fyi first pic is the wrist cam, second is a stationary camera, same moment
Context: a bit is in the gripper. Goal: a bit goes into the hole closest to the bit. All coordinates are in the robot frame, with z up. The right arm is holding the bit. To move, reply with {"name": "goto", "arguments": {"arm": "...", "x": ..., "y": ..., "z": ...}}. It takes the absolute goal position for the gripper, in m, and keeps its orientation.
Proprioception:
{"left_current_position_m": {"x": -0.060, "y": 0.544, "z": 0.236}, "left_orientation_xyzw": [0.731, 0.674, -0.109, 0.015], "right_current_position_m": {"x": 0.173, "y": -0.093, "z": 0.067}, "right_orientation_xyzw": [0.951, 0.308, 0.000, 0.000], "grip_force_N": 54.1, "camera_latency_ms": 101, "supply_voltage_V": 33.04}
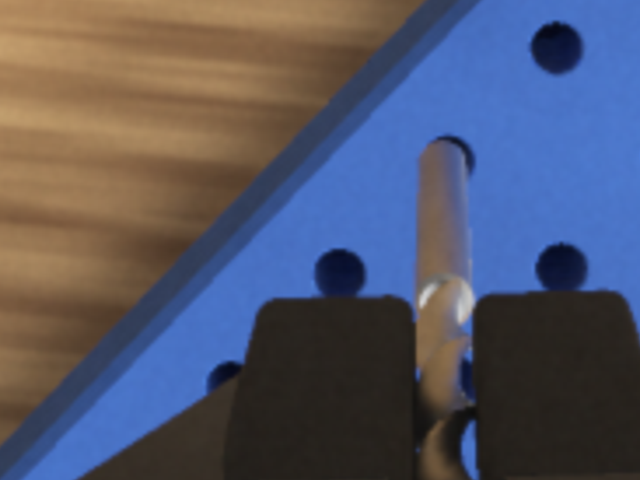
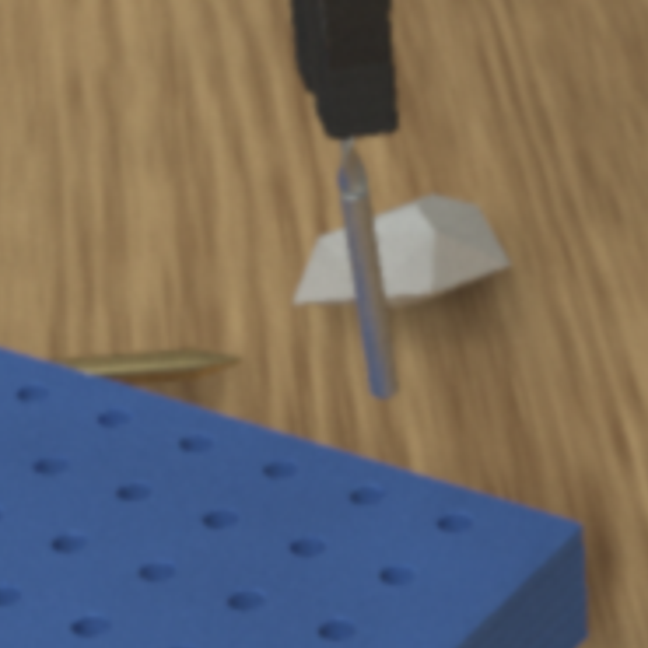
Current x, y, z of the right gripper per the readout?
{"x": 0.173, "y": -0.093, "z": 0.067}
